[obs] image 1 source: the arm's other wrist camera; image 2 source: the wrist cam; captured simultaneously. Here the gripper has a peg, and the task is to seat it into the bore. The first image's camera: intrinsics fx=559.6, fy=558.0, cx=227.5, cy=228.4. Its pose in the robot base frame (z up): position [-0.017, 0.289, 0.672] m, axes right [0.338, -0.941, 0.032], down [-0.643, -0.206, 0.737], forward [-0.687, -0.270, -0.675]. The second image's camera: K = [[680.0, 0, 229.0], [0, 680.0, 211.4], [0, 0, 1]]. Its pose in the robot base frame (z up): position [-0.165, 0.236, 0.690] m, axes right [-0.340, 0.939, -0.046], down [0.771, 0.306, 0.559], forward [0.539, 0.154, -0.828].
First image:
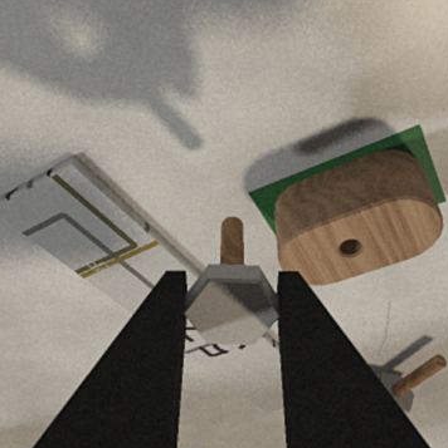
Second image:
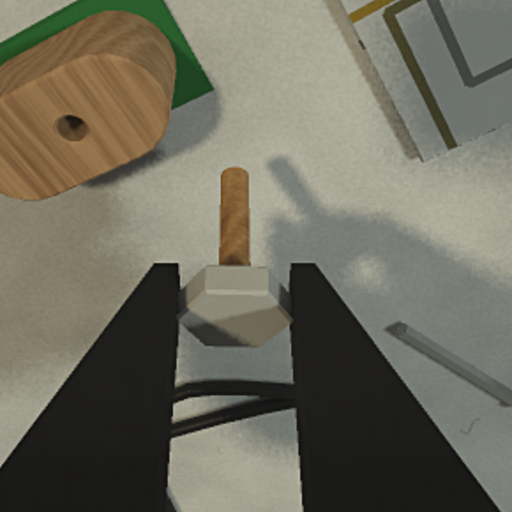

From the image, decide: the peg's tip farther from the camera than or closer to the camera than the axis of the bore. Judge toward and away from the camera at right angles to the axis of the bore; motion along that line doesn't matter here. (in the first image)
Closer
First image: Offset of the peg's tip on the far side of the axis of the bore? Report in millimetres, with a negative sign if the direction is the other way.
-12.8
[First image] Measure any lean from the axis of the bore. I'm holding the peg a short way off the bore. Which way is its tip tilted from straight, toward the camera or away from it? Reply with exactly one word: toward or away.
away
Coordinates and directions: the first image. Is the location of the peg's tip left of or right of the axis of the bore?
Left
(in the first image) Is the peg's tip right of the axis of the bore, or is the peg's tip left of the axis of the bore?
Left
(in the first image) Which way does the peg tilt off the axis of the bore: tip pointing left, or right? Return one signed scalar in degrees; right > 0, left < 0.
-2
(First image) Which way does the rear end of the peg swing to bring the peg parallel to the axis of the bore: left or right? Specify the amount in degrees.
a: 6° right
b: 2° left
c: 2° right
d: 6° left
b
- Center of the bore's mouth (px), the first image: (350, 248)
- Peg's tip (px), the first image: (232, 225)
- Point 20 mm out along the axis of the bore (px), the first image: (364, 314)
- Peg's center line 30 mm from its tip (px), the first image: (232, 312)
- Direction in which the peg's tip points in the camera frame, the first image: [0.01, -0.54, 0.84]
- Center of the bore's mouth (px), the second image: (71, 130)
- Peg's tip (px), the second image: (234, 175)
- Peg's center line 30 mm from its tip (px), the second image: (234, 318)
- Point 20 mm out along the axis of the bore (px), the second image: (47, 201)
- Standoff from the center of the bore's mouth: 1.5 mm
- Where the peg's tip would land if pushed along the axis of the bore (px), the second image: (234, 170)
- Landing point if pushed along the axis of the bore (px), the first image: (232, 221)
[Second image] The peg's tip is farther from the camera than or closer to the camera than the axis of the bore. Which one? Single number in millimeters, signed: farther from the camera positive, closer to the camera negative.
+2.9
